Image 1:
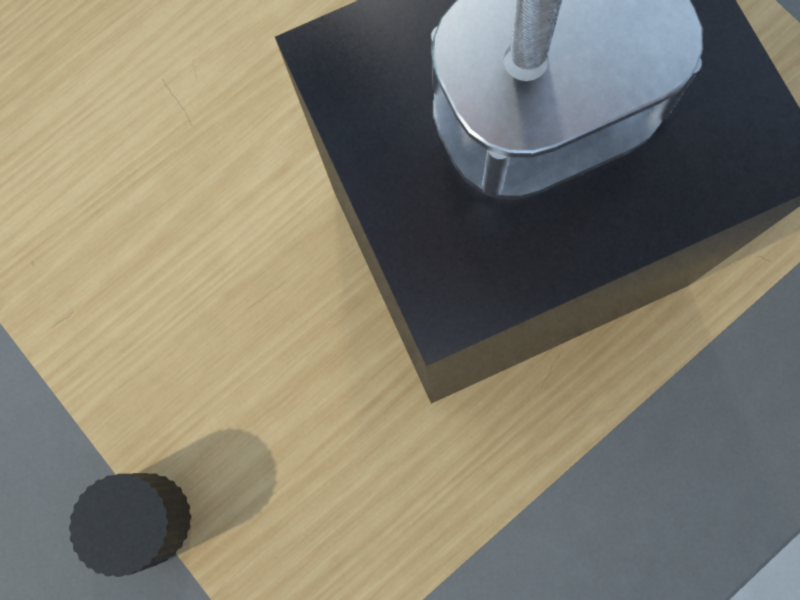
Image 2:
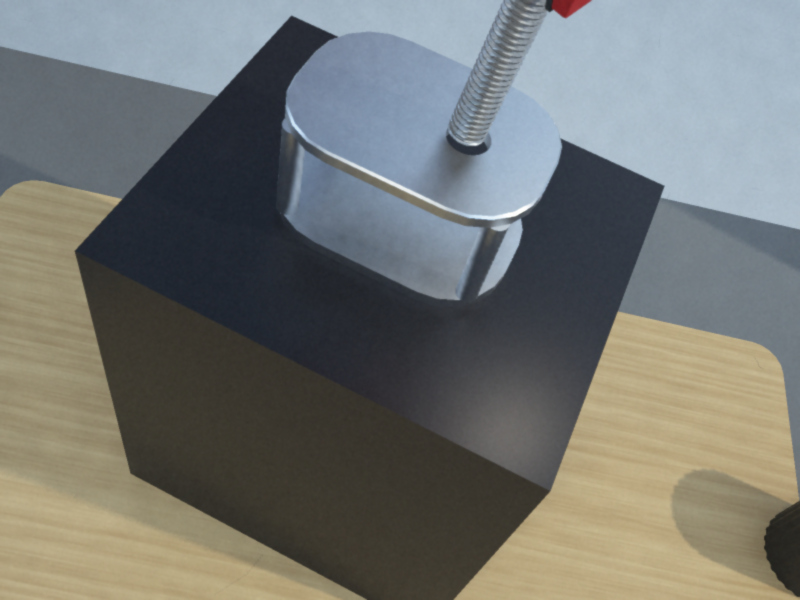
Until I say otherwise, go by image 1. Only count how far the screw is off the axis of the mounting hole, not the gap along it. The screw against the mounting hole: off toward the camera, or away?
away

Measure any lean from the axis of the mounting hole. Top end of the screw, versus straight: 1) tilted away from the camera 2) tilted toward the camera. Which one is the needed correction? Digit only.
1

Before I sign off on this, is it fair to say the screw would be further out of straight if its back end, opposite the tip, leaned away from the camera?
No
